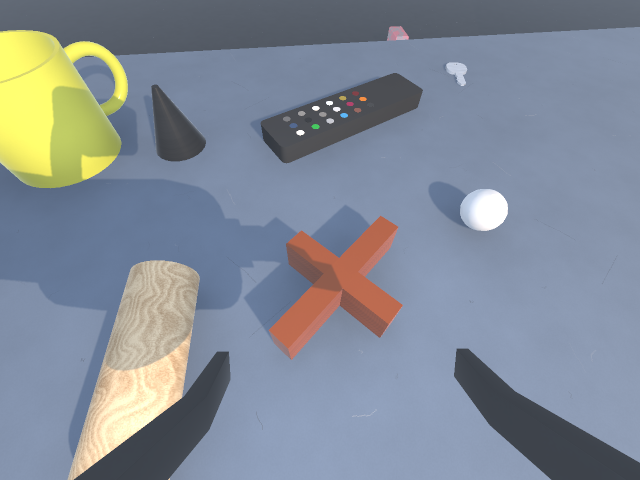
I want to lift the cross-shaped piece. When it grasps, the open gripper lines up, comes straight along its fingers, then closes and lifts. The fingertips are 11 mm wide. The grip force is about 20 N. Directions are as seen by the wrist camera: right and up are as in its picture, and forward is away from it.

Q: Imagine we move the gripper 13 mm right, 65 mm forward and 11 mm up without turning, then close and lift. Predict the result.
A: It slips out of the fingers as they lift.
